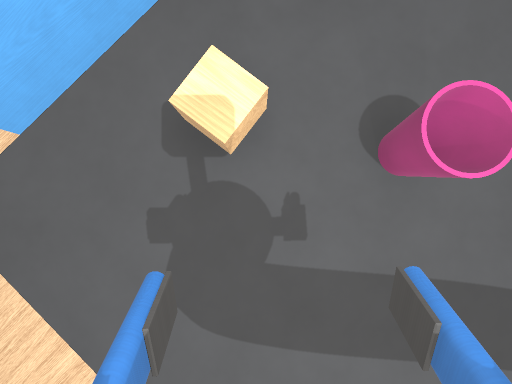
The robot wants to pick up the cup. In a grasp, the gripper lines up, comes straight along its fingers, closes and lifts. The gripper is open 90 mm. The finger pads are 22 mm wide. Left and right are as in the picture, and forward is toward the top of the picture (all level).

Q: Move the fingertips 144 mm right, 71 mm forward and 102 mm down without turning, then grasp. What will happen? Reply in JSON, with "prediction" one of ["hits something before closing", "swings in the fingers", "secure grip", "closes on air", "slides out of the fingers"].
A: {"prediction": "secure grip"}

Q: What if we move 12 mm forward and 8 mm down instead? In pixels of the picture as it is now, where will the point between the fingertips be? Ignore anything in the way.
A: (281, 257)

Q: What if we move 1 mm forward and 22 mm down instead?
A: (279, 273)

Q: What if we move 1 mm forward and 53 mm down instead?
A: (275, 261)

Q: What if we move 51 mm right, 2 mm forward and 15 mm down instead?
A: (391, 276)

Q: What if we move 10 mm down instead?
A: (281, 282)

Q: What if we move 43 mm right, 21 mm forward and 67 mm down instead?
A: (342, 225)

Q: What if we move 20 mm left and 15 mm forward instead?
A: (236, 252)

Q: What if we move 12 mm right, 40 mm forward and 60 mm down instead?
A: (294, 196)
